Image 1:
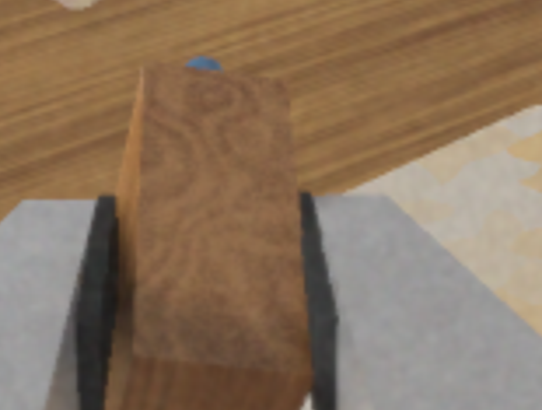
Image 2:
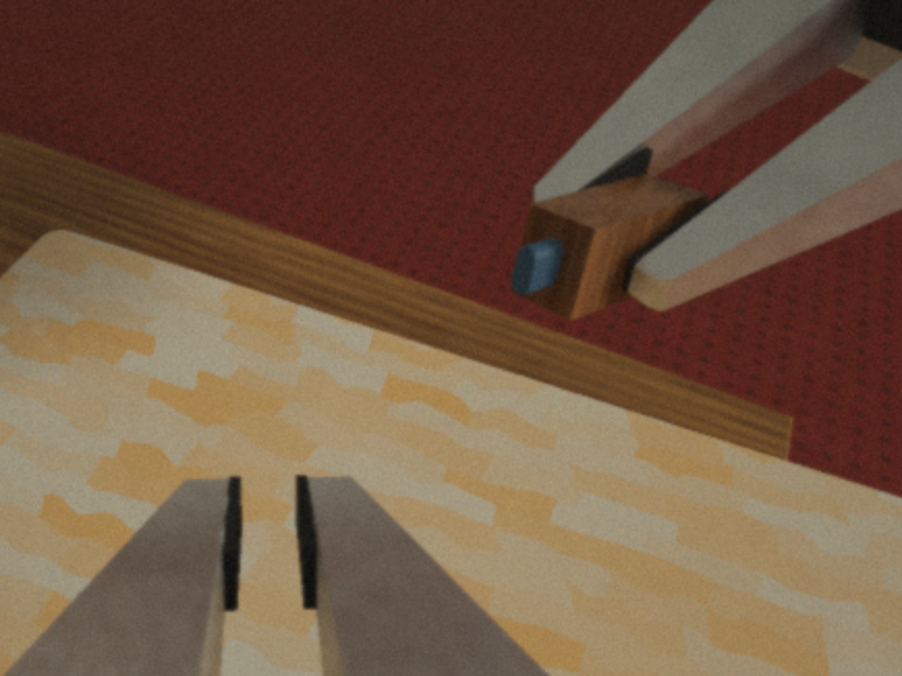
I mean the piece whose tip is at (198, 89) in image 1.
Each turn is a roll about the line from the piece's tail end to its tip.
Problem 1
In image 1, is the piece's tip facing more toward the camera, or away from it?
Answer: away

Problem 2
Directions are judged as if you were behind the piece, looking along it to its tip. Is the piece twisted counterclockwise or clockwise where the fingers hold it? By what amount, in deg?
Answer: clockwise, 11.6°
